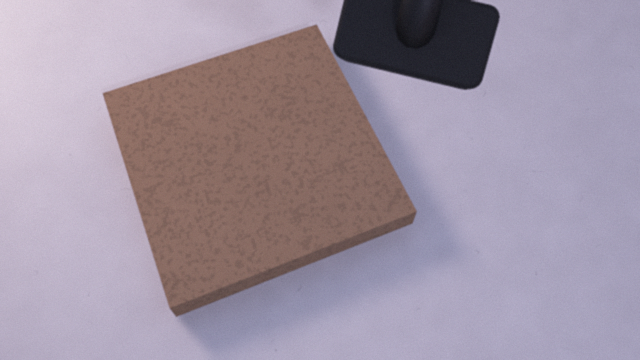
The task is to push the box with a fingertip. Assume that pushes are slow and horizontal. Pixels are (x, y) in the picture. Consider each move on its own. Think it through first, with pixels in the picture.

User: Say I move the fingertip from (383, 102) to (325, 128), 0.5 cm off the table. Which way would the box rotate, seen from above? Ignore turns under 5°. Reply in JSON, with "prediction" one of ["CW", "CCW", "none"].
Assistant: Center of mass: (253, 156)
Looking along the push, its line passes 0.1 cm right of the center of mass.
That leaves almost no lever to turn it.
Answer: {"prediction": "none"}

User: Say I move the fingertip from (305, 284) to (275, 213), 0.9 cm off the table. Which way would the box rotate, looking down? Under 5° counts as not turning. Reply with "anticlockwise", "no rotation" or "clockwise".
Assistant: Center of mass: (253, 156)
Looking along the push, its line passes 0.1 cm left of the center of mass.
That leaves almost no lever to turn it.
Answer: no rotation

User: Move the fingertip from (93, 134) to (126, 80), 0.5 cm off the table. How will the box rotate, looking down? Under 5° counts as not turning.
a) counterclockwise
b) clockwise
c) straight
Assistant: Center of mass: (253, 156)
Looking along the push, its line passes 14.6 cm left of the center of mass.
Pushing on the left turns it clockwise.
Answer: b

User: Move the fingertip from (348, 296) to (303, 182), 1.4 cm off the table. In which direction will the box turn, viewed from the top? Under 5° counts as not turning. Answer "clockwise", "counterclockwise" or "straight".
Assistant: Center of mass: (253, 156)
Looking along the push, its line passes 3.2 cm right of the center of mass.
Pushing on the right turns it counterclockwise.
Answer: counterclockwise

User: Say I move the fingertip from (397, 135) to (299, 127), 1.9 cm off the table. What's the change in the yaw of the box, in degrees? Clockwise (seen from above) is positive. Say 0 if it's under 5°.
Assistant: Center of mass: (253, 156)
Looking along the push, its line passes 2.8 cm right of the center of mass.
Pushing on the right turns it counterclockwise.
Answer: -8

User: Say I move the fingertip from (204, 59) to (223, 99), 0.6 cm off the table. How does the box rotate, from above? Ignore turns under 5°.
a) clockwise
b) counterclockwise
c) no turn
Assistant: Center of mass: (253, 156)
The line of the push goes through the center of mass.
That leaves almost no lever to turn it.
Answer: c
